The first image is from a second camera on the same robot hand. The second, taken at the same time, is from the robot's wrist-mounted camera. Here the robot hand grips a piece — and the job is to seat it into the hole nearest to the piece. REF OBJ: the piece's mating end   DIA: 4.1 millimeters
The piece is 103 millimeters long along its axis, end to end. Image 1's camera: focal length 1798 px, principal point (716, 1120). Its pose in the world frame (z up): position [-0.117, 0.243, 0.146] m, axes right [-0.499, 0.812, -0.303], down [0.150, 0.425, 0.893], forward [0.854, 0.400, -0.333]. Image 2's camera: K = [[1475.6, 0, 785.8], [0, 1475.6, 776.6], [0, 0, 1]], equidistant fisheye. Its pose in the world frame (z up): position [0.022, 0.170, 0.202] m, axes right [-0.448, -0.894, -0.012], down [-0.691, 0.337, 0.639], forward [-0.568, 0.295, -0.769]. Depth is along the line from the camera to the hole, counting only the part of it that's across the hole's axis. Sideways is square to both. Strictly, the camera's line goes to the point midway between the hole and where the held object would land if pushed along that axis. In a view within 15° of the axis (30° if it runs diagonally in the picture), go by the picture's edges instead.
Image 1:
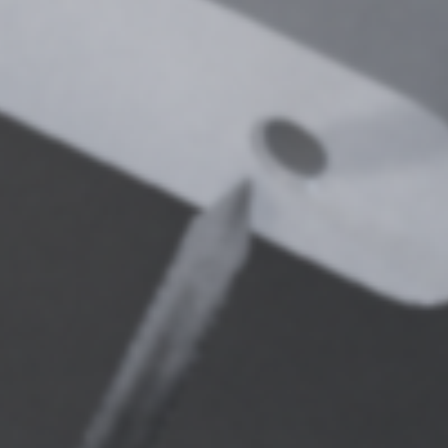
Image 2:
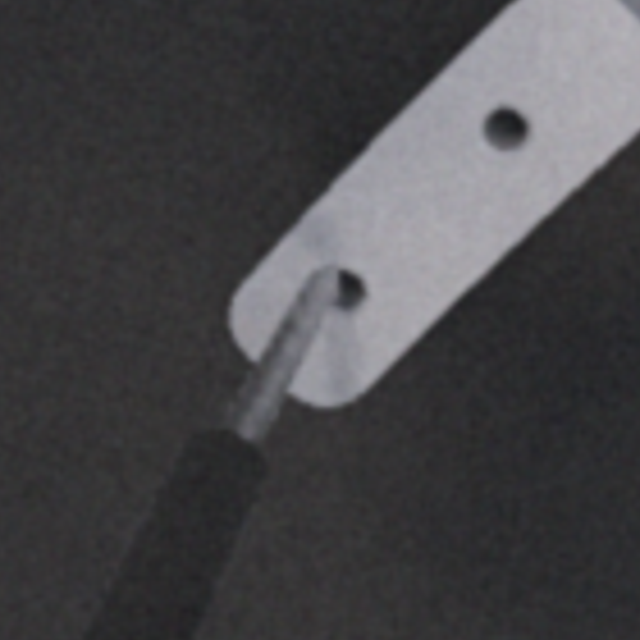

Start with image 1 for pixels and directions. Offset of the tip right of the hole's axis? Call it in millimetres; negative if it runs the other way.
-1.7

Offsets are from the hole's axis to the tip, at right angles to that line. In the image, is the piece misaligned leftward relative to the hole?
Yes

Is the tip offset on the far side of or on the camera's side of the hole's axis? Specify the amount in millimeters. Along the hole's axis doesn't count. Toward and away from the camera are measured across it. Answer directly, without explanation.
3.5 mm to the far side

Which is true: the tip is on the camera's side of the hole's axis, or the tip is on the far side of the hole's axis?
far side

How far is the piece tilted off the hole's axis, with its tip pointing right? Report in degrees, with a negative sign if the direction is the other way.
-2

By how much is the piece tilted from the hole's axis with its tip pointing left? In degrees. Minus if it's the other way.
+2

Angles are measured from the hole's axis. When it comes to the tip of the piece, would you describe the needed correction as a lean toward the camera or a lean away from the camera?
Toward
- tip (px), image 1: (249, 180)
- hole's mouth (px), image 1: (291, 156)
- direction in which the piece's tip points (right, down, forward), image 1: [0.23, -0.89, 0.40]
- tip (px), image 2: (335, 263)
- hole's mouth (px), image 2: (342, 292)
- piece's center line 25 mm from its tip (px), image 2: (271, 377)
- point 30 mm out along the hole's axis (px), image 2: (257, 410)
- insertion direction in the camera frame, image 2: [0.01, -0.64, 0.77]
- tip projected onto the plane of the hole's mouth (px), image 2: (338, 259)
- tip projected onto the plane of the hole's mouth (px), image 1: (254, 169)

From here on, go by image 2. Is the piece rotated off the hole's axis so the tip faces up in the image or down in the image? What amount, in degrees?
6 deg up

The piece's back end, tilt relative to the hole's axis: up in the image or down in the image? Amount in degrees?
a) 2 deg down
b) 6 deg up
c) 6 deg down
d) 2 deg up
c
